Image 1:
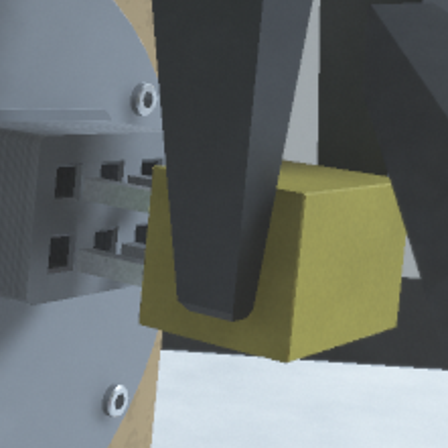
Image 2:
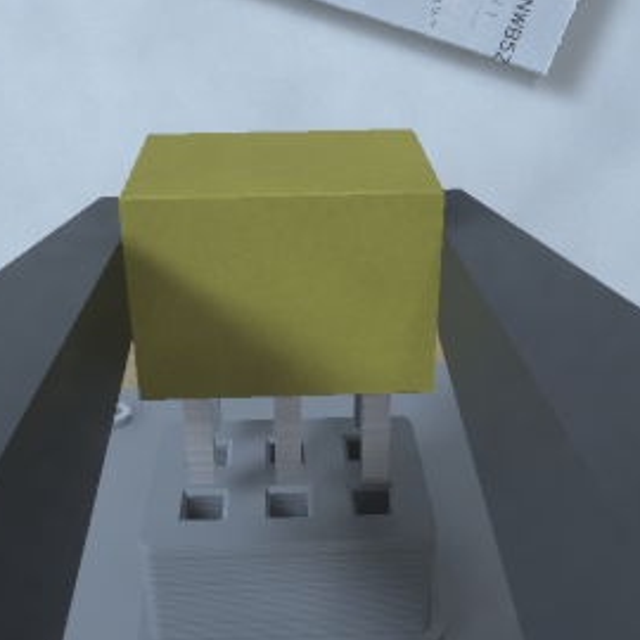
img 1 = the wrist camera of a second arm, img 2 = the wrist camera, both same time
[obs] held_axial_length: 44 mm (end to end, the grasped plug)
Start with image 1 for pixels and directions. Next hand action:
It's lined up and straight, so guide it straight in.
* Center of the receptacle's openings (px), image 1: x=108, y=213
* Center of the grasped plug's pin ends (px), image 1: x=129, y=218
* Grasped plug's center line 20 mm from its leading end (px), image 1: x=225, y=238
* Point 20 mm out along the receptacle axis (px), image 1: x=201, y=232
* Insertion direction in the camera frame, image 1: [-0.82, -0.12, 0.56]
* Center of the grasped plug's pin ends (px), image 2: x=288, y=446
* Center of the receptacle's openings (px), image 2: x=288, y=474
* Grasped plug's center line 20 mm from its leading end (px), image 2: x=285, y=327
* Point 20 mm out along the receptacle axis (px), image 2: x=285, y=358
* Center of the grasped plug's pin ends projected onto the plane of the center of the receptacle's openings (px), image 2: x=288, y=473
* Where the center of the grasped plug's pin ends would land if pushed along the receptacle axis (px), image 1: x=107, y=214
